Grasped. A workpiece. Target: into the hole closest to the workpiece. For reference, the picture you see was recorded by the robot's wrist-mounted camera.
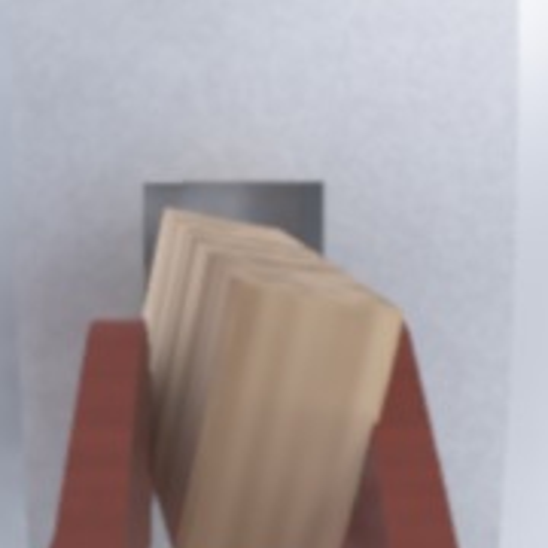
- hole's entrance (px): (234, 308)
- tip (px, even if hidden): (202, 312)
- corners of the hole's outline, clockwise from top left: (142, 182), (324, 180), (321, 427), (146, 432)
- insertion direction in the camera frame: [-0.04, -0.14, 0.99]
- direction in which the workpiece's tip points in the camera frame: [-0.12, -0.14, 0.98]
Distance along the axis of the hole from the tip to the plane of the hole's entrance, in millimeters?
Unclear from nearly end-on: roughly 0 to 6 mm. A side view would settle it.
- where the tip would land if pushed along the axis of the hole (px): (201, 309)
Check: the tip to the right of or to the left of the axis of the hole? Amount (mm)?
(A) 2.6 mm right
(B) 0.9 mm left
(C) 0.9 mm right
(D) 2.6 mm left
D
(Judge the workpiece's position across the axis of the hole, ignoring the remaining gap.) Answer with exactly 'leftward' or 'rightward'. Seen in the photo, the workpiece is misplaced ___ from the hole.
leftward
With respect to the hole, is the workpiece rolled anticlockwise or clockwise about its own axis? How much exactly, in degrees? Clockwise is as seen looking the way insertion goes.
12 deg clockwise
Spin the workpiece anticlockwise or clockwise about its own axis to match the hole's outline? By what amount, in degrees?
12 deg anticlockwise
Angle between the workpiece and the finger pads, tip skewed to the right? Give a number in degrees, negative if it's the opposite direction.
-9
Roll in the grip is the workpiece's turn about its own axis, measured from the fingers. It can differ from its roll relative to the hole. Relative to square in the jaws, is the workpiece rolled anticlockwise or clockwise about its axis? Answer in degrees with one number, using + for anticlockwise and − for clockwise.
-12
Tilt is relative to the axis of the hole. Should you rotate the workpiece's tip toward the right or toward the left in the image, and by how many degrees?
Toward the right, 5°
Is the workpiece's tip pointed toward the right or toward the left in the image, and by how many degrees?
Toward the left, 5°
